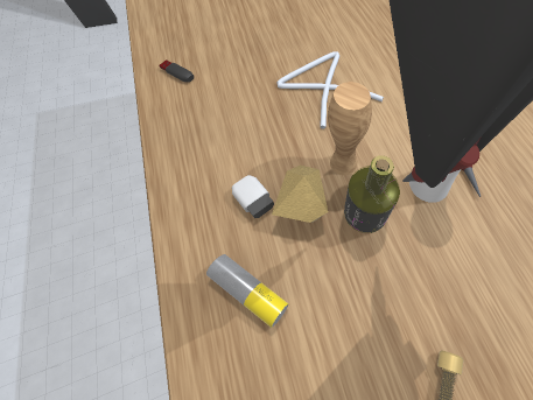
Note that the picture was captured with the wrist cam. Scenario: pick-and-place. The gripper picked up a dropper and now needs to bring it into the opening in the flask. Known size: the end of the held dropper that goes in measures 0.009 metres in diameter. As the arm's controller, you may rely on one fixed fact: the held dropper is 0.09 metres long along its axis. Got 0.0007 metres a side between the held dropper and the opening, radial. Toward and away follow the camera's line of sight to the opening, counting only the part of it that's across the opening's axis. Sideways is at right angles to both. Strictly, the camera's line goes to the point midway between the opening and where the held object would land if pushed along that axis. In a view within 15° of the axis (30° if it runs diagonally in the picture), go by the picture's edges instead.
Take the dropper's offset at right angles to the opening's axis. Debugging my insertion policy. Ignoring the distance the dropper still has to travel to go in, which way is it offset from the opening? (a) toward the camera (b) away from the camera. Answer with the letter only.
a
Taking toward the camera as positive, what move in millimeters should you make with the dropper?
-5 mm
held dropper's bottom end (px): [403, 180]
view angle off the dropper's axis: 19.3°
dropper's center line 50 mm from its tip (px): [431, 168]
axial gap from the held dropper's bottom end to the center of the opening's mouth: 0 mm
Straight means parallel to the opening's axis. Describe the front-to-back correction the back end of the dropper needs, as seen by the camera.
Leaning away from the camera
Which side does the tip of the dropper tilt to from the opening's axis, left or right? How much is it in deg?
left, 10.5°
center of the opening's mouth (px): [382, 165]
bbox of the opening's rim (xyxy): [375, 159, 389, 171]
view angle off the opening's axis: 31.0°
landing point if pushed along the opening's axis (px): [403, 181]
